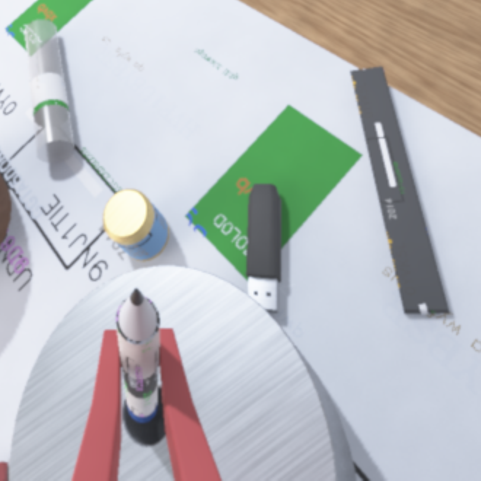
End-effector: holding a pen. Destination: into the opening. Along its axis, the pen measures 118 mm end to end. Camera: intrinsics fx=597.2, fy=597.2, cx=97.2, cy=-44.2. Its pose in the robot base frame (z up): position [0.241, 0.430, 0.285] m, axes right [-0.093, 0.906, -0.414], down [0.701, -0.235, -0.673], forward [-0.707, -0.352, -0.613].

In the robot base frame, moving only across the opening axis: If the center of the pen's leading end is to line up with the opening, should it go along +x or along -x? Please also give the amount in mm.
+x, 2 mm

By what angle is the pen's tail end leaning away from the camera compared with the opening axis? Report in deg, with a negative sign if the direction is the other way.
-19

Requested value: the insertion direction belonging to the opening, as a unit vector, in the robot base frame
[0.00, 0.00, -1.00]

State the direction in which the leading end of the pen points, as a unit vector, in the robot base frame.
[0.01, -0.36, -0.93]

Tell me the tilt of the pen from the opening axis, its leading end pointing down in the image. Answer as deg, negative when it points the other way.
8
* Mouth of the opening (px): (146, 412)
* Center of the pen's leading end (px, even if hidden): (142, 404)
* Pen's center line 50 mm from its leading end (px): (140, 369)
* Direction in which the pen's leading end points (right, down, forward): [0.06, 0.72, 0.69]
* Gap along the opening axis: 4 mm
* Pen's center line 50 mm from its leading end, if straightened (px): (79, 368)
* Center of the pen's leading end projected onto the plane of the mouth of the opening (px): (146, 406)
